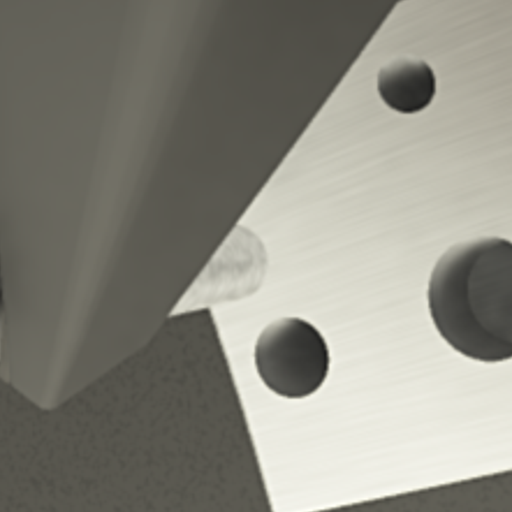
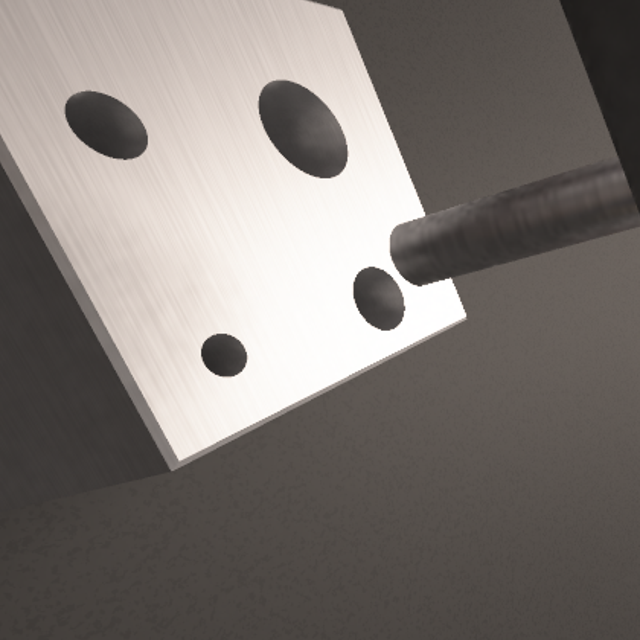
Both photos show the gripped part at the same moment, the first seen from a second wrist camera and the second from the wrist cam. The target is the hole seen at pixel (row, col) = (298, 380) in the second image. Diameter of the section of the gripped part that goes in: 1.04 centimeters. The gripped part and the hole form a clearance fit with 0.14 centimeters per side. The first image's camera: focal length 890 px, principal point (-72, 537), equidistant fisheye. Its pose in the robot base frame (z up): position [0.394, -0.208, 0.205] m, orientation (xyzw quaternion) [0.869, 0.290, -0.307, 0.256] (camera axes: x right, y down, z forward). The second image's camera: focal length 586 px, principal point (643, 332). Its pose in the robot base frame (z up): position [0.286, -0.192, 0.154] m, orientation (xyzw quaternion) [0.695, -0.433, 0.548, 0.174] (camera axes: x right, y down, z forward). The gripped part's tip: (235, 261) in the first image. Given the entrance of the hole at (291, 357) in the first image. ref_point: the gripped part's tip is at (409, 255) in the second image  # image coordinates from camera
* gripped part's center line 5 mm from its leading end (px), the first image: (219, 263)
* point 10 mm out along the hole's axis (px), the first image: (268, 364)
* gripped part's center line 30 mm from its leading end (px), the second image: (576, 206)
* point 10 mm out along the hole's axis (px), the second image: (419, 285)
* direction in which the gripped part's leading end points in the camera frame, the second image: [-0.94, 0.20, 0.29]
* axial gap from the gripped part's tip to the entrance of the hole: 22 mm
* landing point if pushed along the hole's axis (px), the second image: (311, 290)
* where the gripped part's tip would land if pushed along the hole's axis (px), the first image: (290, 260)
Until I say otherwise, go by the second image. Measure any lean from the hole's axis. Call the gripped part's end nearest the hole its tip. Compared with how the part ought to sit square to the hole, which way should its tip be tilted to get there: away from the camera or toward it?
Away from the camera
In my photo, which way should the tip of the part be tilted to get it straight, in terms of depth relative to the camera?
Away from the camera
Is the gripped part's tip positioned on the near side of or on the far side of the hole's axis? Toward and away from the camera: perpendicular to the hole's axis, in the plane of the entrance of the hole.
near side
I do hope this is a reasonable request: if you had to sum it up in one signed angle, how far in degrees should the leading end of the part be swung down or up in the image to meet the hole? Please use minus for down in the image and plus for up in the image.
-2.6°
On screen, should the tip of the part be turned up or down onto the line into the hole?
down
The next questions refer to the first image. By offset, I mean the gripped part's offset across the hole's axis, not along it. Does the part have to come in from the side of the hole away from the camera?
No
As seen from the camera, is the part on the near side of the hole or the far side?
near
